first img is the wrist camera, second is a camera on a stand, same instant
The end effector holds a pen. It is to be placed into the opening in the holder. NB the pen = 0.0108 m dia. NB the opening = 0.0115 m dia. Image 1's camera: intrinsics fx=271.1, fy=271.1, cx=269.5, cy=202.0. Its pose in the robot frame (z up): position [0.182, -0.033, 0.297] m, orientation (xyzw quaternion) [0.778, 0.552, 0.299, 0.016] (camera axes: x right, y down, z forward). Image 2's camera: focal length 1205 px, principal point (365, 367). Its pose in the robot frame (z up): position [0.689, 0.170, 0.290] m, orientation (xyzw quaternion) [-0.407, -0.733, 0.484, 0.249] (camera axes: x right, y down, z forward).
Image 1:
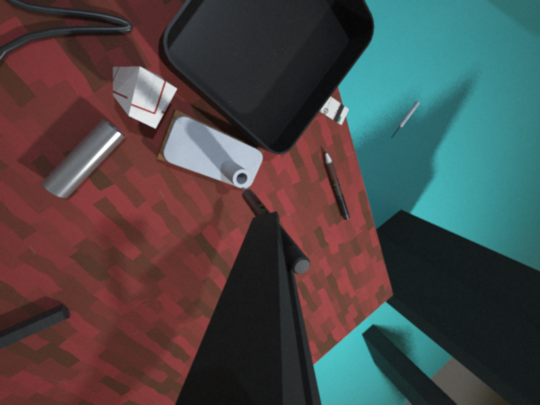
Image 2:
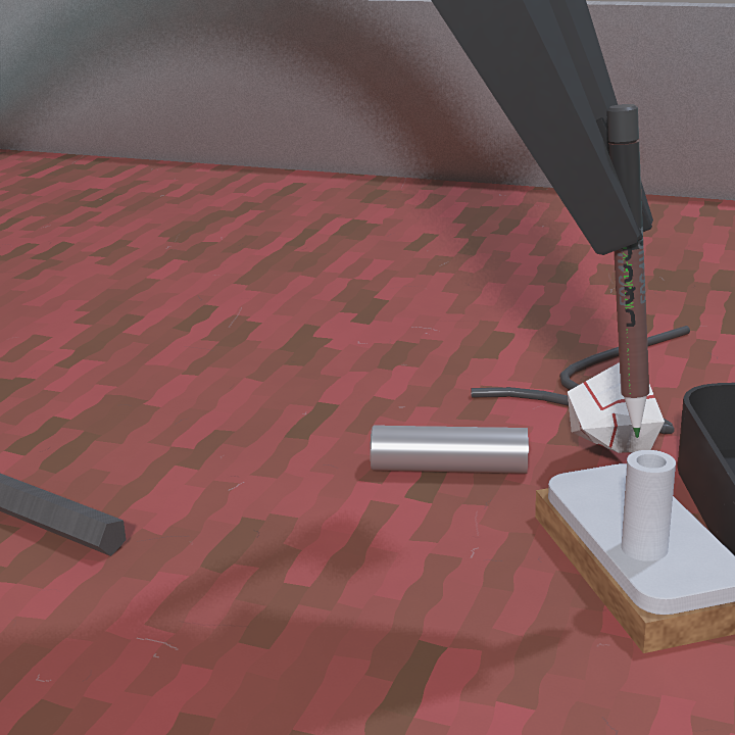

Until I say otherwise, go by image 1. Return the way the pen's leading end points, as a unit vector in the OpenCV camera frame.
[-0.34, -0.38, 0.86]

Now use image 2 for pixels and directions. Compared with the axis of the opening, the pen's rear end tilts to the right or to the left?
left

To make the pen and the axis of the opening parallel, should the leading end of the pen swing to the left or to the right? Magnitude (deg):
left, 6 degrees

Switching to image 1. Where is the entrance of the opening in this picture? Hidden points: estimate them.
(241, 178)

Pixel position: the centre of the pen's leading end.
(242, 187)

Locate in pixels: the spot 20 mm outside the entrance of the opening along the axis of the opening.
(249, 184)

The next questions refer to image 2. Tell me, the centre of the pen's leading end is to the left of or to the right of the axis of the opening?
left

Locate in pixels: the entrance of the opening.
(651, 461)

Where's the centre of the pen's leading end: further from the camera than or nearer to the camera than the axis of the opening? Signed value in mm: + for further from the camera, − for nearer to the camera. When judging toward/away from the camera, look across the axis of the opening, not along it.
-2.3

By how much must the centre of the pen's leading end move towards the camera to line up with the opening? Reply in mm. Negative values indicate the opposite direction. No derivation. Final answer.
-2.3

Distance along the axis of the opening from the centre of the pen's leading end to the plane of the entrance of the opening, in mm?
11.0 mm

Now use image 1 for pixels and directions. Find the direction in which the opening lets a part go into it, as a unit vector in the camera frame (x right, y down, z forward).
[-0.45, -0.35, 0.82]

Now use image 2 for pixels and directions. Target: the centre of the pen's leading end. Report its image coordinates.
(637, 437)

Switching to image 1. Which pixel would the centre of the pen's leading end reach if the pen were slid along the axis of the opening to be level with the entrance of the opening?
(238, 184)

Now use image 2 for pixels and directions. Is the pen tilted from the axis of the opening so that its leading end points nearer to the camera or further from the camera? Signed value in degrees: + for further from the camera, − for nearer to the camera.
-3

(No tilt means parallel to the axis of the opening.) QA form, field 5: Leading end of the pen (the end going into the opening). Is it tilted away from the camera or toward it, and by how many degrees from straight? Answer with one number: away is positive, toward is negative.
-3°

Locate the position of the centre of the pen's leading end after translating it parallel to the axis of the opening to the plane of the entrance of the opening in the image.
(635, 462)

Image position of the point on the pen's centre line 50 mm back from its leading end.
(631, 313)

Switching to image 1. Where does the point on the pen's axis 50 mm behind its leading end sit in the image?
(258, 209)

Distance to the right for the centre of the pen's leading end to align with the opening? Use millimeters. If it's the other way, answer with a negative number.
3.8

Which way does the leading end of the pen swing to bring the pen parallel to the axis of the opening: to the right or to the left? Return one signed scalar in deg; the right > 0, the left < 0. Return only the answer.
-7

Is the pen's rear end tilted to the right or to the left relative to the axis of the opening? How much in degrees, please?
left, 7 degrees
